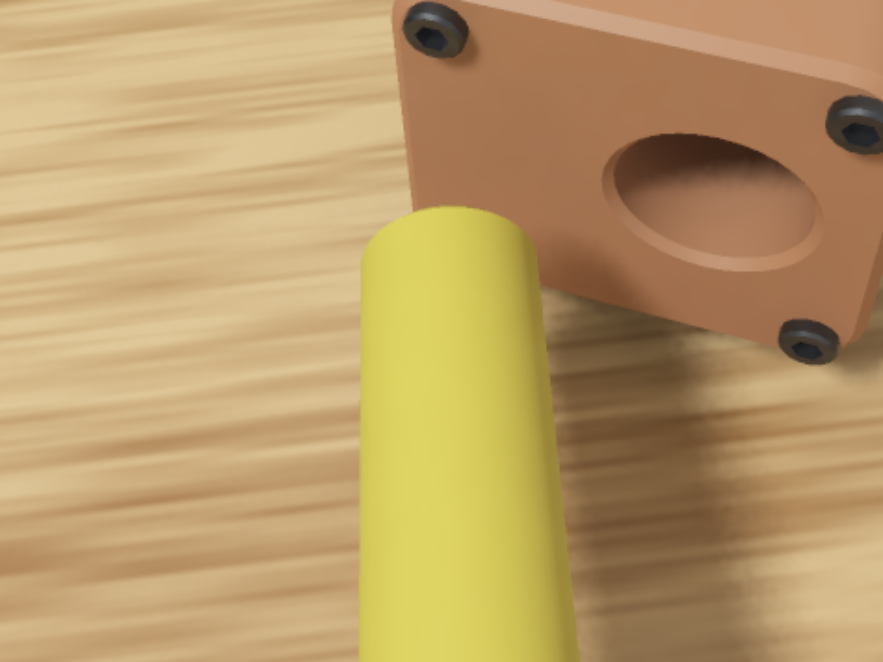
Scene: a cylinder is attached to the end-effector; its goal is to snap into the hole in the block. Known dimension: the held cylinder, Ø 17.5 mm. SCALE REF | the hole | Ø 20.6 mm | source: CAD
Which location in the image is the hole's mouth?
(710, 205)
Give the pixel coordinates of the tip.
(448, 251)
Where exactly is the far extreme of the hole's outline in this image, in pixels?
(688, 256)
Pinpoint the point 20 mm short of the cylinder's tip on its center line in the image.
(457, 428)
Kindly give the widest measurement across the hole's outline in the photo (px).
208
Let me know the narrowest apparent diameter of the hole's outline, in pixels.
116
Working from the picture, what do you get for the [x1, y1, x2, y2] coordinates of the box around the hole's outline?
[611, 140, 813, 265]
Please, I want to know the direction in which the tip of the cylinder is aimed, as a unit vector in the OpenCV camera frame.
[-0.03, -0.65, 0.76]
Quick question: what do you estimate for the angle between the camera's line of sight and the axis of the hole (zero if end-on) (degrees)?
55
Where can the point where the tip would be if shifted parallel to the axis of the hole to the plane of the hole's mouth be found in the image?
(486, 151)
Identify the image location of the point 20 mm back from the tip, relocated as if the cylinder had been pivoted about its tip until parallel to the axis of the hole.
(379, 431)
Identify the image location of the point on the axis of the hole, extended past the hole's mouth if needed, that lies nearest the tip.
(683, 312)
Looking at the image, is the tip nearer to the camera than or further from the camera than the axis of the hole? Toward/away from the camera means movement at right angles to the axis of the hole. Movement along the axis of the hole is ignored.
further
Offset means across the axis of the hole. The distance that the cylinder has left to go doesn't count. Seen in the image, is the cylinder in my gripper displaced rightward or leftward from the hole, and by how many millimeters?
Leftward, 23 mm
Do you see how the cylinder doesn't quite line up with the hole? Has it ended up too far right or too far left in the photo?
It's ended up too far left.
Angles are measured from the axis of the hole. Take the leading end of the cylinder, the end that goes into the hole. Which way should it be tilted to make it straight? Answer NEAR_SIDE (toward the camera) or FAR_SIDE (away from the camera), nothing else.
NEAR_SIDE
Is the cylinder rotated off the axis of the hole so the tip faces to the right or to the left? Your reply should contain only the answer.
left
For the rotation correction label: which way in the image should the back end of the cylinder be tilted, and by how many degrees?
Left, 20°
